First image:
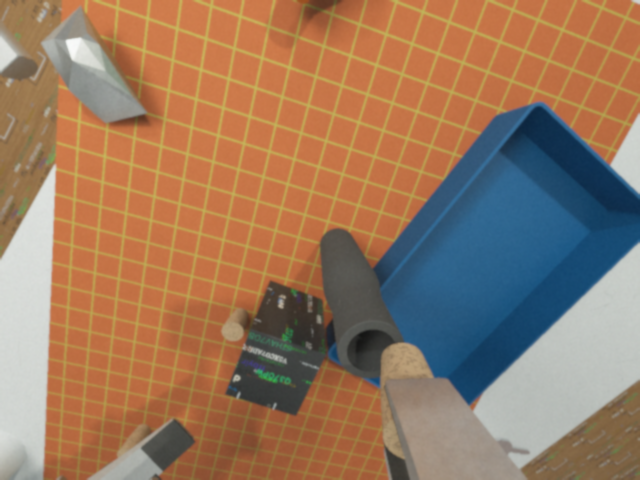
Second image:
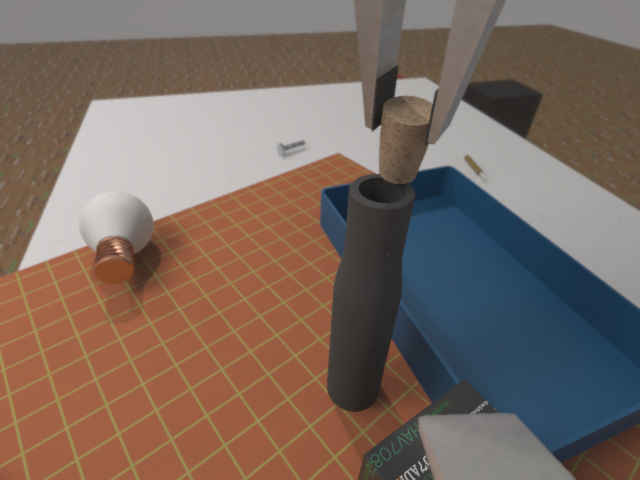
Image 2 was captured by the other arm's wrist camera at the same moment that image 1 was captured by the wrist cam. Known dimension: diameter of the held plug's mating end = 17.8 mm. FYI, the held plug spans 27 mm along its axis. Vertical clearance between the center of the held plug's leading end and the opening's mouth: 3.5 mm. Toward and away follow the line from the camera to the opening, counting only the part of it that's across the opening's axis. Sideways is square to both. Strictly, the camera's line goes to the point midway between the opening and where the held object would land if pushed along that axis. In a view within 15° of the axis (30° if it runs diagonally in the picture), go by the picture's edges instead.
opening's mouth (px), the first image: [371, 351]
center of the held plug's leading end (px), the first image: [402, 359]
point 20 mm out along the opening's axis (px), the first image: [386, 396]
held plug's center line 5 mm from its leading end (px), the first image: [404, 370]
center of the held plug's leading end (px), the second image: [397, 171]
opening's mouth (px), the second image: [382, 189]
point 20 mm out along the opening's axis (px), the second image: [389, 141]
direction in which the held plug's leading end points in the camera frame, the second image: [-0.01, 0.65, 0.76]
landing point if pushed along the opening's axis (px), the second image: [396, 179]
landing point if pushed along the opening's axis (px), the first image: [399, 352]
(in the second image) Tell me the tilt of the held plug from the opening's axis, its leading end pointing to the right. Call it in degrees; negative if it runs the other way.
-1
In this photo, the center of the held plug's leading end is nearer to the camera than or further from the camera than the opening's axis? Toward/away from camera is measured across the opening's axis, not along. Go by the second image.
further
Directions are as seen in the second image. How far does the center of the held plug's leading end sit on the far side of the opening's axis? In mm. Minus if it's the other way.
9.4
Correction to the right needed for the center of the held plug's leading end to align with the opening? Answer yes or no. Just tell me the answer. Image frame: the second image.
no
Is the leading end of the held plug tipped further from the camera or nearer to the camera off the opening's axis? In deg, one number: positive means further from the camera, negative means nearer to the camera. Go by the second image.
10
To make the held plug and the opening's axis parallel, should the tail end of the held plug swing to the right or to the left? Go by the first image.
right
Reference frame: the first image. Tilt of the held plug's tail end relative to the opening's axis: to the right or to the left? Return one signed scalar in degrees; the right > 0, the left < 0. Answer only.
-10
